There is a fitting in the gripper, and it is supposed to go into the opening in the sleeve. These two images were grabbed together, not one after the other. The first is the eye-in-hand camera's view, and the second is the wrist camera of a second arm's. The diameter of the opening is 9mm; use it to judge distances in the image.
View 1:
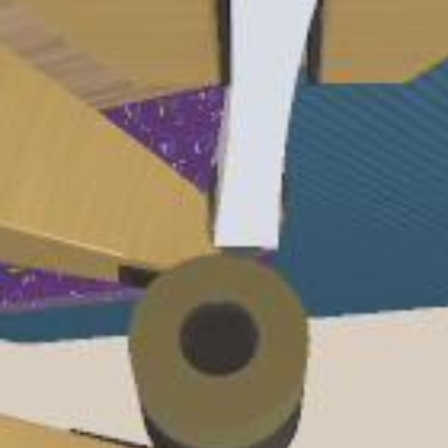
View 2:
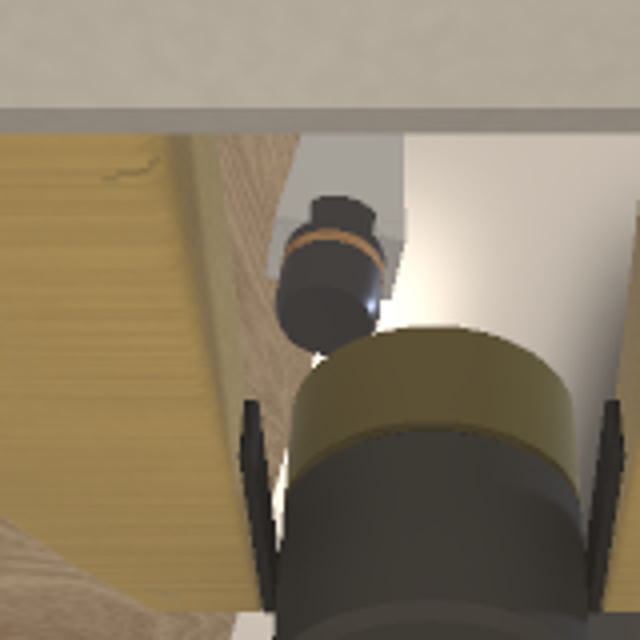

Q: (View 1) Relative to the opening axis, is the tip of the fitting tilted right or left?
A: left
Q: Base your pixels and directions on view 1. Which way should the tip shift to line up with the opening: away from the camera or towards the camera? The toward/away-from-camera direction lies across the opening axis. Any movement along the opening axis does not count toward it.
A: towards
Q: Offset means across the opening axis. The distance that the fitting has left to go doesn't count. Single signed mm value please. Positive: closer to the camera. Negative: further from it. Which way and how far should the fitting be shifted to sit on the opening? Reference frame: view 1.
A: 8.3
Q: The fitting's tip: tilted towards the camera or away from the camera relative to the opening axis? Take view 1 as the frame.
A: away
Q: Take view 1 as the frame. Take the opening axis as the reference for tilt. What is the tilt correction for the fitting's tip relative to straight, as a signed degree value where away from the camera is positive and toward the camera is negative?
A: -4°
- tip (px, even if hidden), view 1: [243, 227]
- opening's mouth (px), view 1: [218, 336]
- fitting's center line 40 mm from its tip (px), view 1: [263, 42]
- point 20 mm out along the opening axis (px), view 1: [215, 265]
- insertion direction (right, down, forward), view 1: [0.00, 0.58, 0.82]
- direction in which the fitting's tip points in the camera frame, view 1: [-0.05, 0.53, 0.85]
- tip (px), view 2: [325, 321]
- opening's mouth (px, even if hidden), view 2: [432, 425]
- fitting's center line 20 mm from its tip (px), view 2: [347, 170]
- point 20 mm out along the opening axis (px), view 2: [433, 244]
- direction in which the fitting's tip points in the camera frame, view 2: [-0.05, 0.77, -0.64]
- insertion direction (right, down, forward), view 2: [0.00, 0.80, -0.60]
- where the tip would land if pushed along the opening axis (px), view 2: [317, 434]
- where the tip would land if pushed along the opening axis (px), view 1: [243, 271]
